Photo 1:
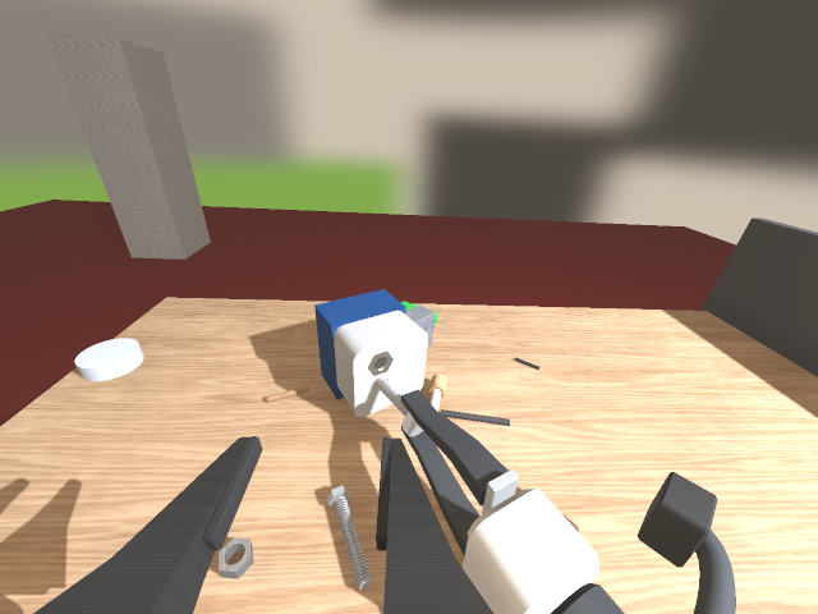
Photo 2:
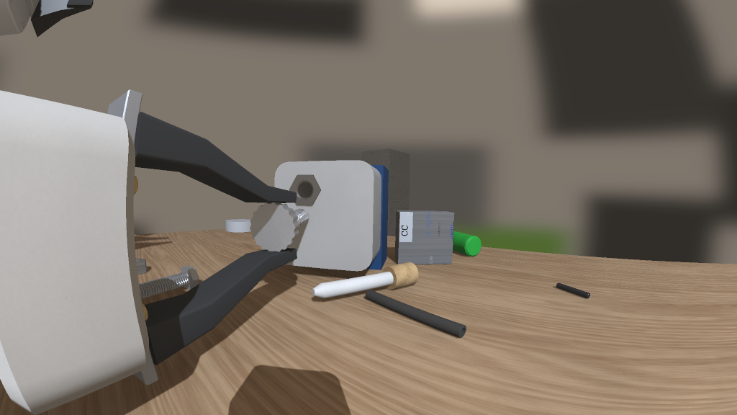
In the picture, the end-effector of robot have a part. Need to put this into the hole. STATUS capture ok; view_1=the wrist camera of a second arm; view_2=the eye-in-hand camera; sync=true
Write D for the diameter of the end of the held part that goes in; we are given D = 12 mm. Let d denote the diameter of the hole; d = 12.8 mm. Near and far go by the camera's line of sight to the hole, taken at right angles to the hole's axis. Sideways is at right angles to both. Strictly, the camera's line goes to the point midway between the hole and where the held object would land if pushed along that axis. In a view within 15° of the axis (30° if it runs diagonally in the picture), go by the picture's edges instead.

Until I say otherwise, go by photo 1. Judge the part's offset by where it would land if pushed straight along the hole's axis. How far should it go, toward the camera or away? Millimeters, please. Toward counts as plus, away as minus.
+16.9 mm

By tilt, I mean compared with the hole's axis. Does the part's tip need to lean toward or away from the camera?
It needs to lean away from the camera.

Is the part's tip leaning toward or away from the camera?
It's leaning toward the camera.

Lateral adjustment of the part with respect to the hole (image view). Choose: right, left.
Right

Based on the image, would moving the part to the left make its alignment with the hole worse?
Yes

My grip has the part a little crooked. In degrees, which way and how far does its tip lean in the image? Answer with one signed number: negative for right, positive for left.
4°

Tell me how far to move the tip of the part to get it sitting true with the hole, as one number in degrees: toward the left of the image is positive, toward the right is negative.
-4°

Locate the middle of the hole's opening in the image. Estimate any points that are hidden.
(381, 363)

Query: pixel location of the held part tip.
(381, 382)

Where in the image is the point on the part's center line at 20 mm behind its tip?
(393, 395)

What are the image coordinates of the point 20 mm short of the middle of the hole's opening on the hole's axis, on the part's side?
(392, 376)

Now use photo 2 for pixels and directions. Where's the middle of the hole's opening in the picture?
(304, 189)

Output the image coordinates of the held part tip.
(301, 215)

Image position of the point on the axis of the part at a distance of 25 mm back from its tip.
(291, 220)

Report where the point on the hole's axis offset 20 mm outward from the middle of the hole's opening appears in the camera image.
(293, 189)

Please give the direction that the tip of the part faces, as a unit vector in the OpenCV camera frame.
[0.06, -0.09, 0.99]

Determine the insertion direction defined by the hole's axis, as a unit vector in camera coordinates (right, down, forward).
[0.17, -0.04, 0.98]

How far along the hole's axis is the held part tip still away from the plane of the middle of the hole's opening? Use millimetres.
2.4 mm

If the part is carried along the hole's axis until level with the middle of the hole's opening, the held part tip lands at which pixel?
(303, 215)

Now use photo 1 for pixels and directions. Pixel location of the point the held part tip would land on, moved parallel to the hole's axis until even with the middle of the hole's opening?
(380, 380)

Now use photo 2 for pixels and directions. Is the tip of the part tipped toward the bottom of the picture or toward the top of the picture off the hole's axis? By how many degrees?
Up, 3°

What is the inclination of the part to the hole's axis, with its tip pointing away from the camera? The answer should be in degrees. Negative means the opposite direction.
6

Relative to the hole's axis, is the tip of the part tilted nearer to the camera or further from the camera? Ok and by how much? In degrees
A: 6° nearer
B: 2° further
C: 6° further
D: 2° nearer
C
